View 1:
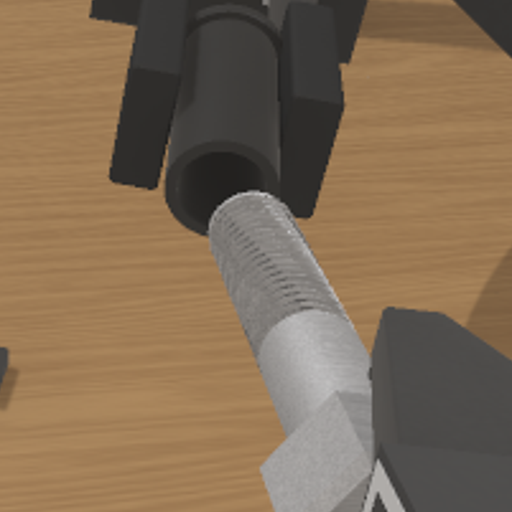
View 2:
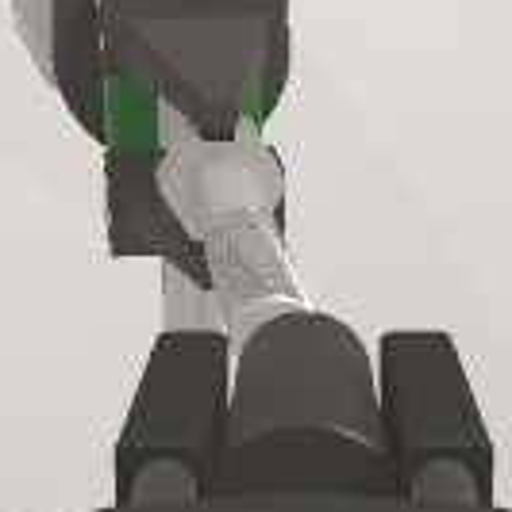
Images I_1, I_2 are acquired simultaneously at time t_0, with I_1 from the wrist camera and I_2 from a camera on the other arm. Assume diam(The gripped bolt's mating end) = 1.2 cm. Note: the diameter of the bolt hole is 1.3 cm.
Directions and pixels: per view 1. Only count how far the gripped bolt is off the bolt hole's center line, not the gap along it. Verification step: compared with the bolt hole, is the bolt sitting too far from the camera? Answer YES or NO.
NO
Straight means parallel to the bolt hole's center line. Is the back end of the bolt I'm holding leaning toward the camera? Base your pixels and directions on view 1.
Yes.
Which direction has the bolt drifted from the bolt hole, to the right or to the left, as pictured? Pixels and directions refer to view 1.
It has drifted to the right.
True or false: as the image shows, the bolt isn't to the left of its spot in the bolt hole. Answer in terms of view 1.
True
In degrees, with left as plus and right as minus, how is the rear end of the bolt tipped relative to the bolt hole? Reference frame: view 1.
-11.0°
